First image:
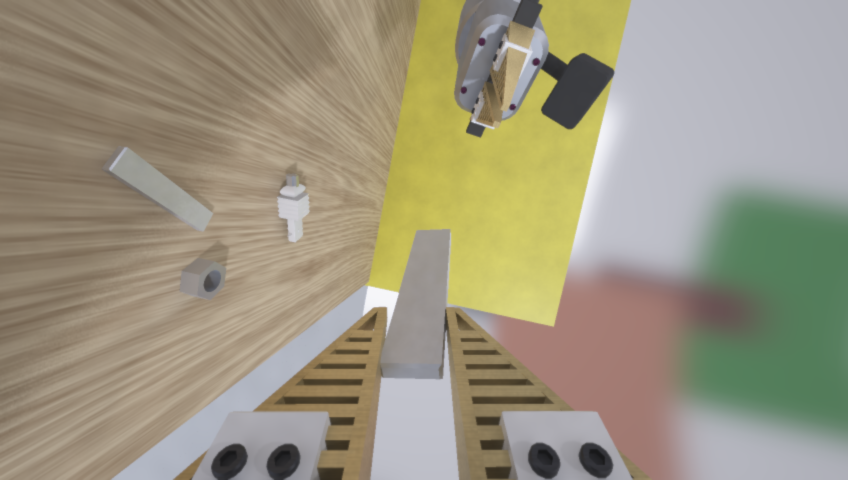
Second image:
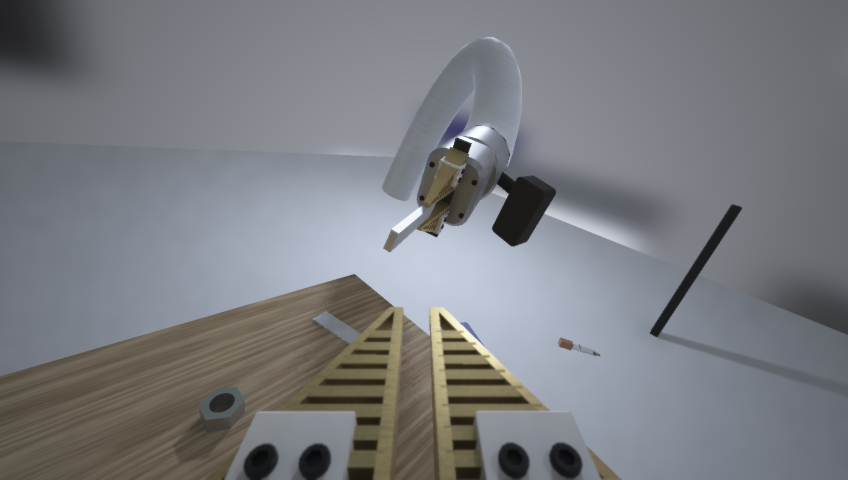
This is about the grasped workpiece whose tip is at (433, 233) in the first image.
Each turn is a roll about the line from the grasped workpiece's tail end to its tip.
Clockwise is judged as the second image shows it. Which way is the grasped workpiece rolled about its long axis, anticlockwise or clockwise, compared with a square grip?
clockwise
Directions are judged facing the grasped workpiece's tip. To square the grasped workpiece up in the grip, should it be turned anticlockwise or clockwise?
anticlockwise
